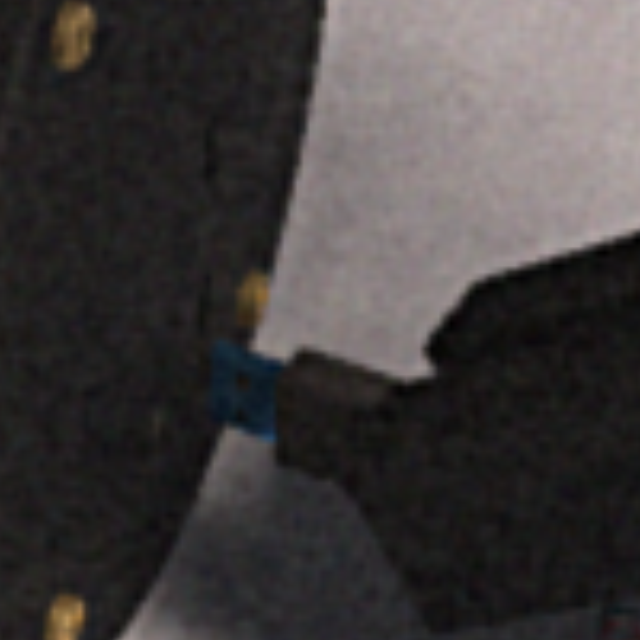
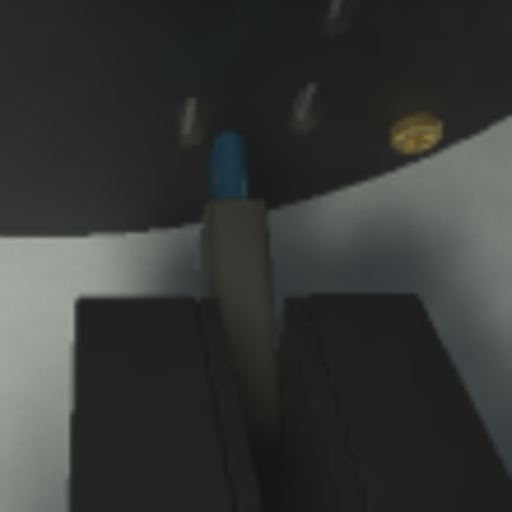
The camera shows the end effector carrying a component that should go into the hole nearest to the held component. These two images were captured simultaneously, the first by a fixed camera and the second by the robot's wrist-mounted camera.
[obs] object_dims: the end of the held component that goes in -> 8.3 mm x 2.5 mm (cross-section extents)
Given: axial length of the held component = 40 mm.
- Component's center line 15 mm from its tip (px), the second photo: x=235, y=308
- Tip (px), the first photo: x=213, y=380
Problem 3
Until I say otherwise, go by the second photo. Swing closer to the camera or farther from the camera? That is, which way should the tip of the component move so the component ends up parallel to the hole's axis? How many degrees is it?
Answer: 1.9° closer
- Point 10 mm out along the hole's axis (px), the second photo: x=212, y=220
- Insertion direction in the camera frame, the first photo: [-0.94, -0.24, 0.24]
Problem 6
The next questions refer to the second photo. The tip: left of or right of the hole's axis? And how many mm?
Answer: 2 mm right
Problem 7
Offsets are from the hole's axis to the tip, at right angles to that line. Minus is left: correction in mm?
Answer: -2 mm
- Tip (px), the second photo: x=225, y=153
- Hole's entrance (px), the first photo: x=159, y=392
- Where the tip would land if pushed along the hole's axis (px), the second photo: x=216, y=114
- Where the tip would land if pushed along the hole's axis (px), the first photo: x=168, y=369
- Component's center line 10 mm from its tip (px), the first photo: x=319, y=416
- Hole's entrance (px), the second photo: x=191, y=122
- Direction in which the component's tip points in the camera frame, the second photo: [0.00, -0.88, 0.48]
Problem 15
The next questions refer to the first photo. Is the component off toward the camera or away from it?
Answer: away
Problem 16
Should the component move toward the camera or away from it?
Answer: toward
